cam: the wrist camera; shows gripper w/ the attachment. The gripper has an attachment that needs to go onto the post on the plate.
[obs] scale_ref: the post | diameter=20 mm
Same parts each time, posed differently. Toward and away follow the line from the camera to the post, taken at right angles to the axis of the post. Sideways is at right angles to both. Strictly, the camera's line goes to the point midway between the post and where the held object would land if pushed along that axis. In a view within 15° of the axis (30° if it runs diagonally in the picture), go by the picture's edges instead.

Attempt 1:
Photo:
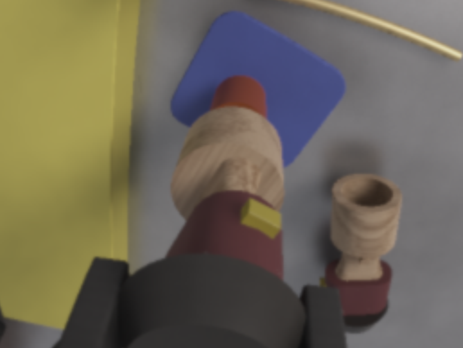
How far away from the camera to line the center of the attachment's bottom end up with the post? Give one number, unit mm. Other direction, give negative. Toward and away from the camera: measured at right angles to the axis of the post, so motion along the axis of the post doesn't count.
0.0
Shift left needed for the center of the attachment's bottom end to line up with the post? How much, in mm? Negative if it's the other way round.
0.0
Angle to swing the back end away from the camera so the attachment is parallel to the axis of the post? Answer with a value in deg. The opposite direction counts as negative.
0
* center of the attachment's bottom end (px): [232, 150]
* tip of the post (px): [235, 129]
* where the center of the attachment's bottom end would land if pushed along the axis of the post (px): [235, 129]
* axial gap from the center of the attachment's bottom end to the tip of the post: 15.0 mm

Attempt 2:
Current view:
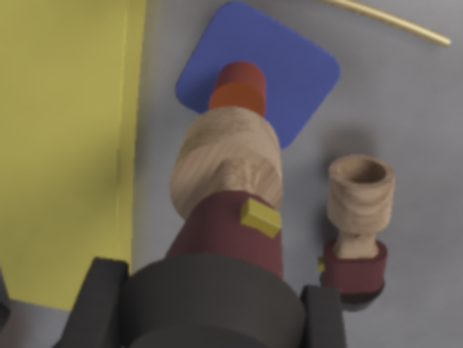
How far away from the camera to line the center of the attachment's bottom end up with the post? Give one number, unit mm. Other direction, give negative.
-2.4
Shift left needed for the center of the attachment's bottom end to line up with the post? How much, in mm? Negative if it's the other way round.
0.0
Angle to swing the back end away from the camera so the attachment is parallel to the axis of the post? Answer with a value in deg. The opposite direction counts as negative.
0
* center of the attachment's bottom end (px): [230, 150]
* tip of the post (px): [237, 108]
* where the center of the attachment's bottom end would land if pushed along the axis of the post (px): [236, 114]
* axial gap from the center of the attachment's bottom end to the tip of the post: 28.0 mm

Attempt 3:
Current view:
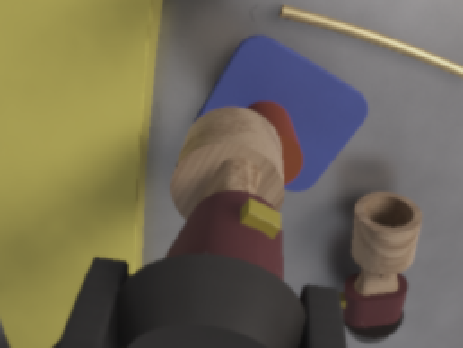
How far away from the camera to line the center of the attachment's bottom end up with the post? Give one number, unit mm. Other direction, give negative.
9.8
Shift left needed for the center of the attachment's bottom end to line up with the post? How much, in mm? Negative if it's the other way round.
-11.8
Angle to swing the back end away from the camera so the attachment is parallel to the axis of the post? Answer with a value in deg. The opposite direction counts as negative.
1
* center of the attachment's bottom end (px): [232, 150]
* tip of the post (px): [273, 162]
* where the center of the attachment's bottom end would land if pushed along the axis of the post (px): [232, 141]
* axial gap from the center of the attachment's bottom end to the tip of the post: 6.2 mm

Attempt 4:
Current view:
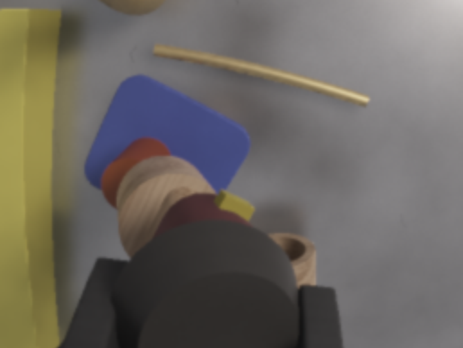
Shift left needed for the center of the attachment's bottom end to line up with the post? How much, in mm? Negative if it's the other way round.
11.8
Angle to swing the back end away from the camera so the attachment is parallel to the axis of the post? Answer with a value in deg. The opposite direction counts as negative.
13
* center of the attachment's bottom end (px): [162, 200]
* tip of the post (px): [128, 186]
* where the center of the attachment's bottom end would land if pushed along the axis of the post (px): [167, 190]
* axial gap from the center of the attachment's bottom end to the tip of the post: 8.2 mm

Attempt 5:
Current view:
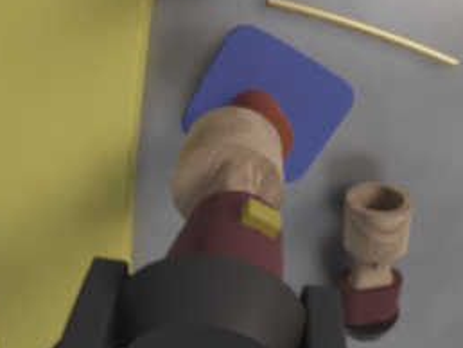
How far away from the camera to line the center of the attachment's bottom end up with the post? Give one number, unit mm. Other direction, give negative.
4.3
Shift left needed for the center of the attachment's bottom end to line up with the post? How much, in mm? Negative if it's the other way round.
-10.2
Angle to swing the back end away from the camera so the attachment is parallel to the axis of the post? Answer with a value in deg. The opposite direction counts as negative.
-2
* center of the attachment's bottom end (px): [232, 150]
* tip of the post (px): [263, 140]
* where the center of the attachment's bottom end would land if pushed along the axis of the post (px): [230, 137]
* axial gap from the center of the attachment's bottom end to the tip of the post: 11.5 mm

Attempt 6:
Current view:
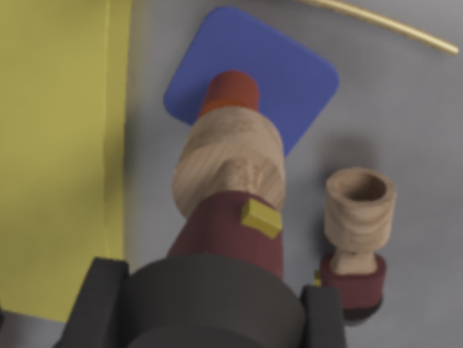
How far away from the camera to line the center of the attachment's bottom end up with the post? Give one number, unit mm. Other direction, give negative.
-0.1
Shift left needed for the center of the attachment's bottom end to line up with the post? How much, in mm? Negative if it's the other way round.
3.4
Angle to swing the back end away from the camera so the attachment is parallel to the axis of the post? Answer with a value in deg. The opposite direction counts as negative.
2
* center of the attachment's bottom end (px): [234, 150]
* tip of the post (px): [227, 126]
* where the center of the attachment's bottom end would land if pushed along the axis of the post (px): [237, 128]
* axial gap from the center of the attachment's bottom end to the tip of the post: 15.3 mm

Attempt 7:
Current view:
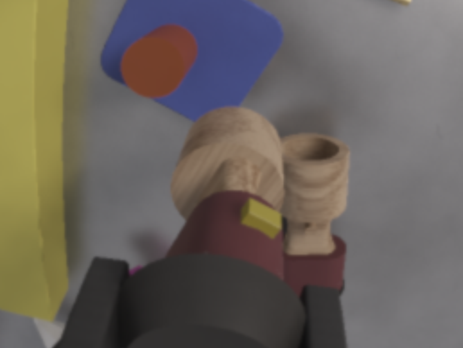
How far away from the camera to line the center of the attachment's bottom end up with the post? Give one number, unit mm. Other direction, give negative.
-10.2
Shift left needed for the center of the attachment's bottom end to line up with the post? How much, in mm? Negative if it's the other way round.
32.8
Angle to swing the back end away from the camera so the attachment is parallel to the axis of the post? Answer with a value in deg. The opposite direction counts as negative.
-3
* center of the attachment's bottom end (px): [232, 150]
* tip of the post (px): [152, 68]
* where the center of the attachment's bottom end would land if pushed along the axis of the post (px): [235, 136]
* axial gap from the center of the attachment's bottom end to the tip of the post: 11.1 mm

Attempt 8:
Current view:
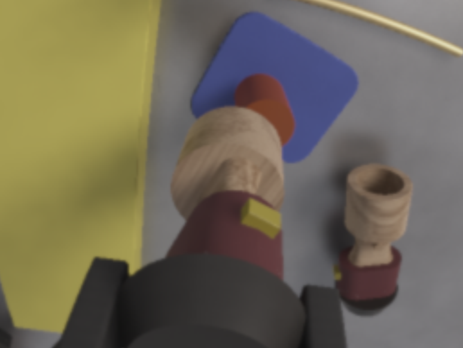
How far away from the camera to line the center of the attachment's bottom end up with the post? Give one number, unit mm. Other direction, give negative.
3.1
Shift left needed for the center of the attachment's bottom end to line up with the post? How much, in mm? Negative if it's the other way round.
-11.6
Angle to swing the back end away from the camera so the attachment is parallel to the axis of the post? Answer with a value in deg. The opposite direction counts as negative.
1
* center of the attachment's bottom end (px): [232, 150]
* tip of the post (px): [266, 126]
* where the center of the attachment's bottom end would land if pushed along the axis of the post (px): [231, 122]
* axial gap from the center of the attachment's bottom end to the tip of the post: 20.4 mm
